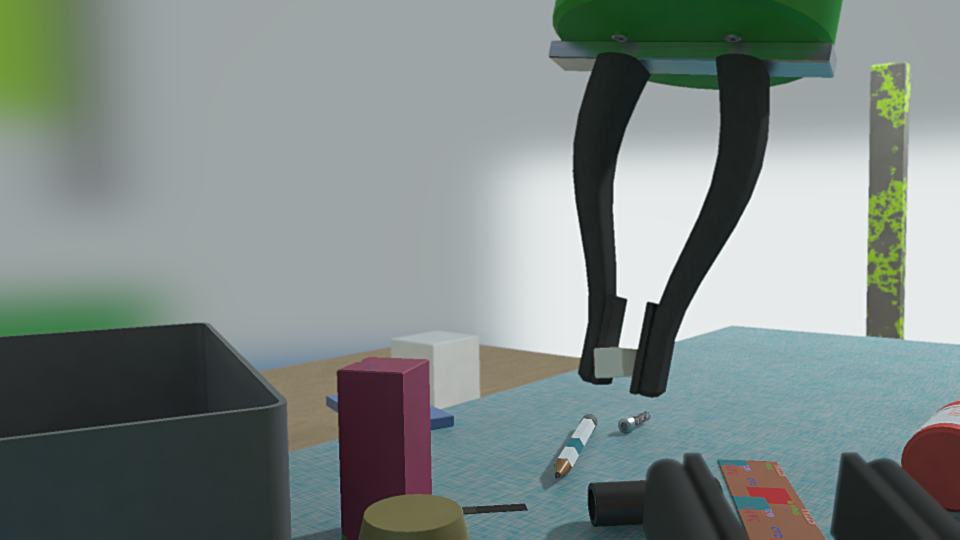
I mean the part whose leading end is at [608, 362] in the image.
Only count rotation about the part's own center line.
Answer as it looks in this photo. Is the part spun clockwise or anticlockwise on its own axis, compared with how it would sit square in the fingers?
Anticlockwise
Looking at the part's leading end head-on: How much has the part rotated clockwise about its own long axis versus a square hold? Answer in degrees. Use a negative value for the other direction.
-15
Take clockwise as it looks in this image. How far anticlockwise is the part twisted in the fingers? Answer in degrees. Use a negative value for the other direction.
15
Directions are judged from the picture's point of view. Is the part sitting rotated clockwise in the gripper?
No
